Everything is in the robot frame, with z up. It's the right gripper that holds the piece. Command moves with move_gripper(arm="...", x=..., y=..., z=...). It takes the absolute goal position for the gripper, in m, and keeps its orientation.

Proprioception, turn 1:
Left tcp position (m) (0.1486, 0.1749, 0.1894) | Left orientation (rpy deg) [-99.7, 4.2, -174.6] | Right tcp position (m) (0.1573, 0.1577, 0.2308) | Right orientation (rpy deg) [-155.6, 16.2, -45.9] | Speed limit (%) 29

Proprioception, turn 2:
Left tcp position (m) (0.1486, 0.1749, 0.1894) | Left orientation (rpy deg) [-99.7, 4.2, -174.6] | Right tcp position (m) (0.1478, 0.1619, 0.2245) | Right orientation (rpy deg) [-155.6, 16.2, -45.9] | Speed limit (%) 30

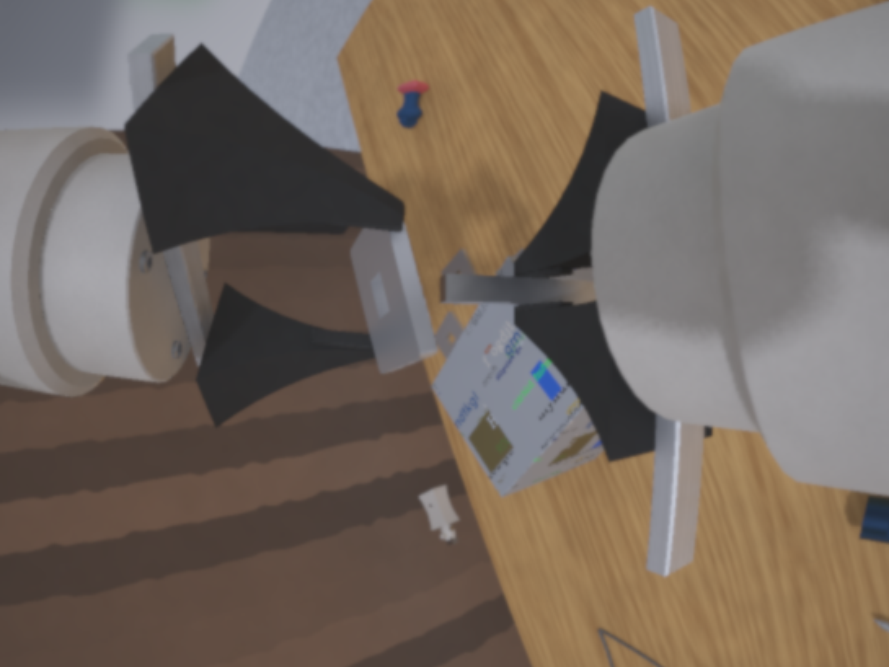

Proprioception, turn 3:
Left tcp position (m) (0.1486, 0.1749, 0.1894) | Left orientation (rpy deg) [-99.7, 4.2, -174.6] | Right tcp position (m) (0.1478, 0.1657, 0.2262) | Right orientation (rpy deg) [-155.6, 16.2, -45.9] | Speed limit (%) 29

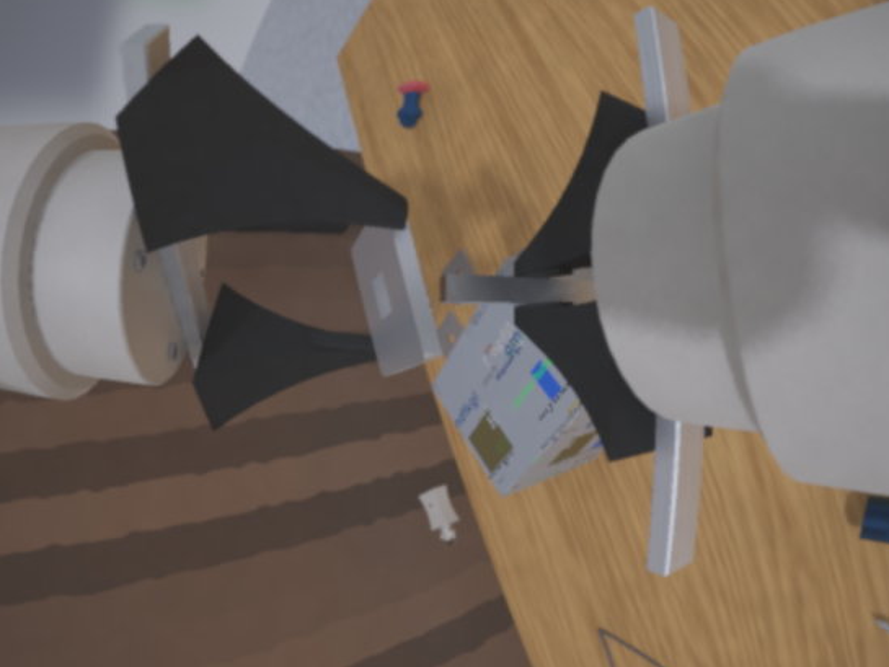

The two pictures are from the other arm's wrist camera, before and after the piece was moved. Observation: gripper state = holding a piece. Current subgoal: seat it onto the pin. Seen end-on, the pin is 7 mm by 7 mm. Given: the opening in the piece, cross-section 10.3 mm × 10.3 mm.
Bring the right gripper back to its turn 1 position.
move_gripper(arm="right", x=0.1573, y=0.1577, z=0.2308)

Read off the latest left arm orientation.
[-99.7, 4.2, -174.6]

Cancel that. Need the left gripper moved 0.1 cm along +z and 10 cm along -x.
move_gripper(arm="left", x=0.0486, y=0.1749, z=0.1904)
